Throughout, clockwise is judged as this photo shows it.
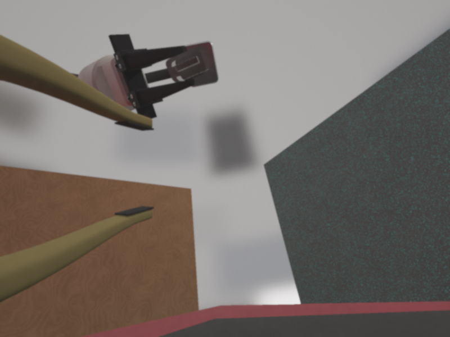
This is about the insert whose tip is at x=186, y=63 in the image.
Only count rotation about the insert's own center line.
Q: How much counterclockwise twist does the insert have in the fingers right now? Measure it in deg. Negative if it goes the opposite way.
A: 10

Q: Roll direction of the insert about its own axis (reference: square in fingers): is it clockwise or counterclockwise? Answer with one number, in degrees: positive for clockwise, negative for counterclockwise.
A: -10
